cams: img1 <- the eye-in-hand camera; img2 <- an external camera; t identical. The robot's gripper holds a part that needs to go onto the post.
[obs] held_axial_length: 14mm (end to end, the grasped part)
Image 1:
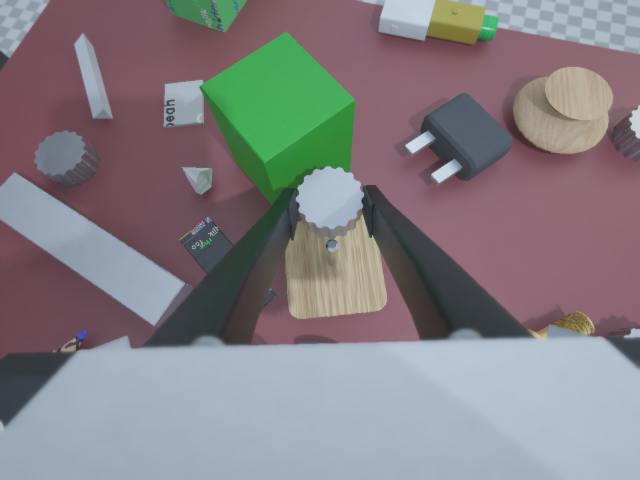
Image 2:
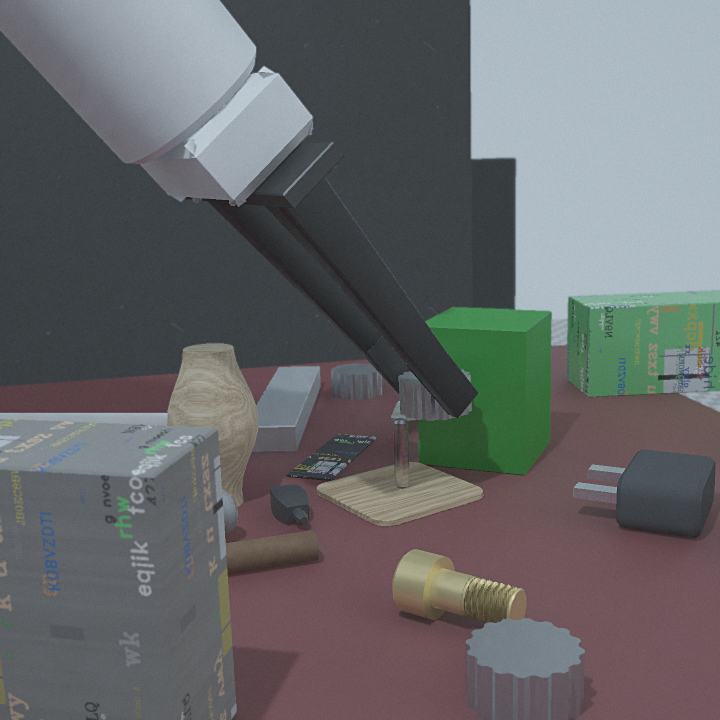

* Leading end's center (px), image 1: [330, 209]
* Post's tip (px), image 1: [332, 244]
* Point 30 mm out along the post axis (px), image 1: [331, 220]
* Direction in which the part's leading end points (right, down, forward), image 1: [0.04, 0.29, 0.96]
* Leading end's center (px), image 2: [435, 410]
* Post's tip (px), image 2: [400, 419]
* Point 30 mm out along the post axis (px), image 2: [399, 345]
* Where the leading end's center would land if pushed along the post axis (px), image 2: [435, 412]
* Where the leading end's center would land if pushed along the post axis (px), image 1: [330, 210]

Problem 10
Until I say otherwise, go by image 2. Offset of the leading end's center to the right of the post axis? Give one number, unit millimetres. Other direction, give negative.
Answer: 14

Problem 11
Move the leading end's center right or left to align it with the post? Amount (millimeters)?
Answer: Left, 14 mm

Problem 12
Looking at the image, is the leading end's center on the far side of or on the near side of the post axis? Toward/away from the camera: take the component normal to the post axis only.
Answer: Far side

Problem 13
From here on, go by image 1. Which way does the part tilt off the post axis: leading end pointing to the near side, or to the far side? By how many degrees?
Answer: Far side, 2°
